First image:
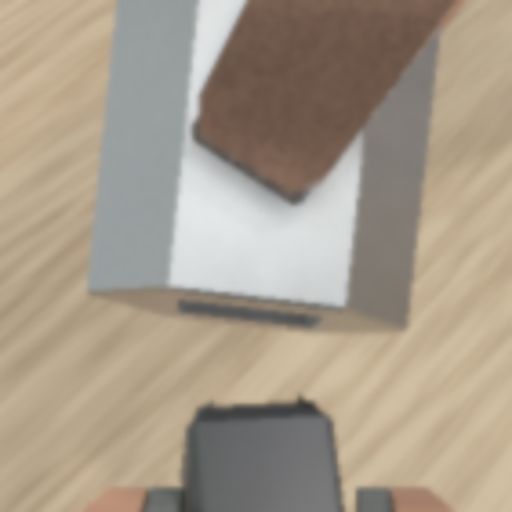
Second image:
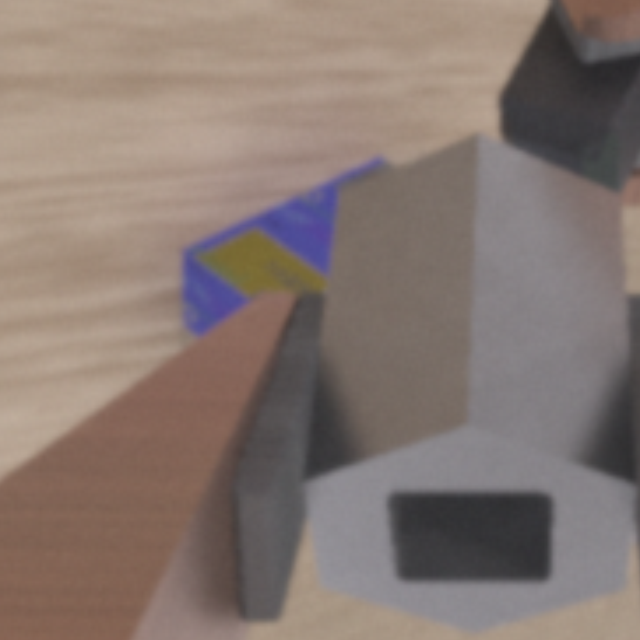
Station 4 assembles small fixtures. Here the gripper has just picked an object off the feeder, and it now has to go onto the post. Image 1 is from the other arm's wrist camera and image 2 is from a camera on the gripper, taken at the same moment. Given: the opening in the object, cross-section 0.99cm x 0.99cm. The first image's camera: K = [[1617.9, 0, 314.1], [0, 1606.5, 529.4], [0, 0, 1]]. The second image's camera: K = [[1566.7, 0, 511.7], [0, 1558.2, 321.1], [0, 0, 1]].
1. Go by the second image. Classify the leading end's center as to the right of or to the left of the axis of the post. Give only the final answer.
Left
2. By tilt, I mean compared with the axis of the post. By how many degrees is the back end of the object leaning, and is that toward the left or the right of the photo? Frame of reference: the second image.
18°, toward the right.
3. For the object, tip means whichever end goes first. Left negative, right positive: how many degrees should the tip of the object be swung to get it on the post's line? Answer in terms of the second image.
18°
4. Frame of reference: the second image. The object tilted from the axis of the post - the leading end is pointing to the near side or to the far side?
Far side
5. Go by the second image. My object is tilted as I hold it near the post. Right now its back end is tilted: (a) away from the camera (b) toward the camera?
b
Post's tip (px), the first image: (251, 420)
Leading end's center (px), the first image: (248, 314)
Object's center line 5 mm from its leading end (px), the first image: (255, 243)
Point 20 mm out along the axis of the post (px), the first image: (222, 163)
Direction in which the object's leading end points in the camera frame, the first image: [-0.11, 0.99, 0.03]
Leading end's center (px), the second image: (480, 248)
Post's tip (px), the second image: (549, 170)
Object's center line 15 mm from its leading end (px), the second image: (475, 410)
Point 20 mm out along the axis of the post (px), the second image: (439, 386)
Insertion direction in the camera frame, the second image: [0.39, -0.79, 0.47]
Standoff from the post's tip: 9 mm
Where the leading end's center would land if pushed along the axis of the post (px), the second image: (527, 157)
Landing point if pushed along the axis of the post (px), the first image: (261, 429)
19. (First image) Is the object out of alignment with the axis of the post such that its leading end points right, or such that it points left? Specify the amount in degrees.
13 degrees left
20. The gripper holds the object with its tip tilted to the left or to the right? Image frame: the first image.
The tip is tilted to the left.
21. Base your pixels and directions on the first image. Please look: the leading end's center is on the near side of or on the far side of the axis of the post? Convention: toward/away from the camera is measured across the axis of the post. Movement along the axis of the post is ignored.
Far side
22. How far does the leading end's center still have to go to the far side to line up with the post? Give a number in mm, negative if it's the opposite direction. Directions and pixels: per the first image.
-2
